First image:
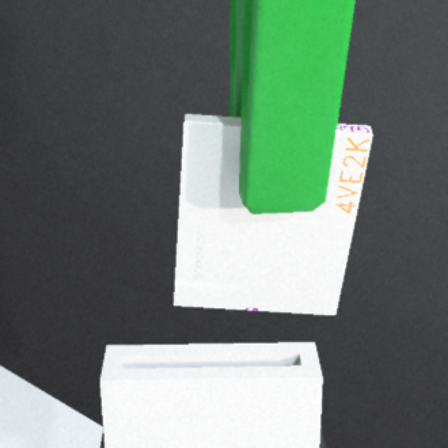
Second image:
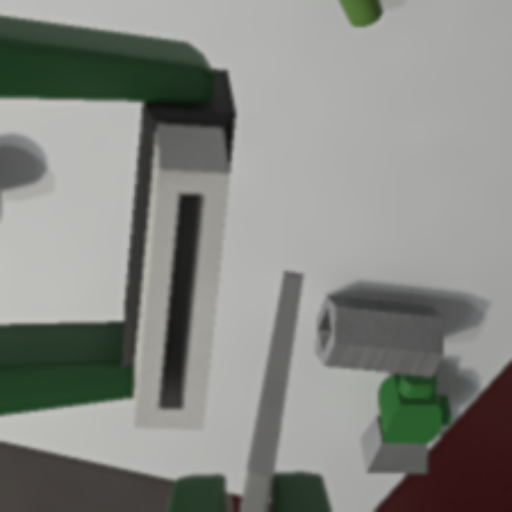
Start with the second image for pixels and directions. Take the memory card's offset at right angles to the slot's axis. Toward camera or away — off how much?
8.8 mm away from the camera.

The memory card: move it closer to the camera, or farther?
Closer

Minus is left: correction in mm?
-9.4 mm

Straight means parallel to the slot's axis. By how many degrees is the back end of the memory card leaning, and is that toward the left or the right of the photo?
12°, toward the left.

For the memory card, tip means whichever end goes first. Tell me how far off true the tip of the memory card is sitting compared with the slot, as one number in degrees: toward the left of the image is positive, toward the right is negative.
-12°

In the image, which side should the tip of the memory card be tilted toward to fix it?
Left

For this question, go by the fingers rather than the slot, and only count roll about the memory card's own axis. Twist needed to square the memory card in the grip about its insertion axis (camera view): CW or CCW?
CCW

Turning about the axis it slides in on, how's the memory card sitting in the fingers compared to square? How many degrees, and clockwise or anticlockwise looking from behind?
7 degrees clockwise

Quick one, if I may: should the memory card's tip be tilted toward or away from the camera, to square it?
Away

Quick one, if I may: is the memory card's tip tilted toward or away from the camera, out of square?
Toward

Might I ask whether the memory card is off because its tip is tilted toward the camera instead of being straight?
Yes
